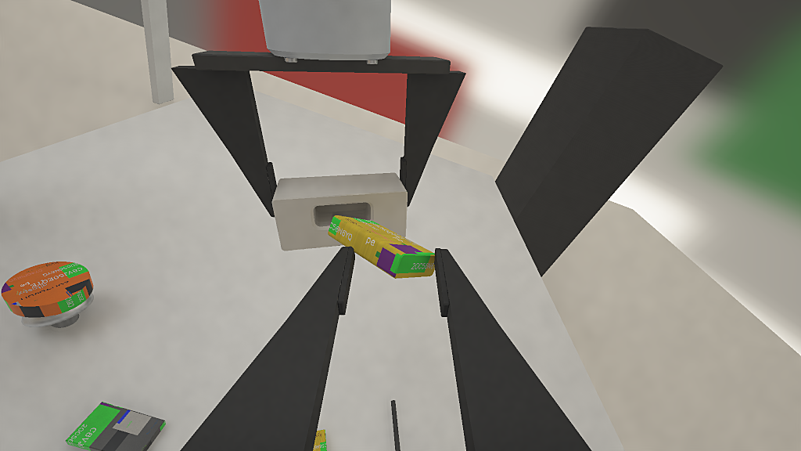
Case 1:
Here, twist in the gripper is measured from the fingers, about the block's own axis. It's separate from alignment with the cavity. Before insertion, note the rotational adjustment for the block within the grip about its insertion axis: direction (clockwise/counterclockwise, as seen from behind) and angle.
Counterclockwise, 27°
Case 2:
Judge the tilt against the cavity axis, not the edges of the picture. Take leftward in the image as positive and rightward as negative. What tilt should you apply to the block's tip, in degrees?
-33°
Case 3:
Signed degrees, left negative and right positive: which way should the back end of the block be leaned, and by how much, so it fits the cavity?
-33°
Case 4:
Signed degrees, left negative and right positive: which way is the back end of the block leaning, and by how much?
+33°
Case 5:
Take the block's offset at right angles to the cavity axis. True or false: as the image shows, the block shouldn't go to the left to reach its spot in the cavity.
False
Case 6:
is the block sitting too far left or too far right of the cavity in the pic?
too far right
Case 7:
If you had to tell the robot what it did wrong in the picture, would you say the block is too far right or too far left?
I'd say it's too far right.
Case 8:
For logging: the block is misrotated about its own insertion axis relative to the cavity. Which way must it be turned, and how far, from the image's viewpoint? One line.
counterclockwise 28 degrees
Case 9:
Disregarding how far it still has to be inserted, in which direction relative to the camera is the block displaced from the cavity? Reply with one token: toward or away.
toward
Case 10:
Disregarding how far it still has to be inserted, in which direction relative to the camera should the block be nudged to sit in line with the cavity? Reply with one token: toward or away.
away
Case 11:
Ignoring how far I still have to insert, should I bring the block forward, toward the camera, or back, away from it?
I should bring it back.
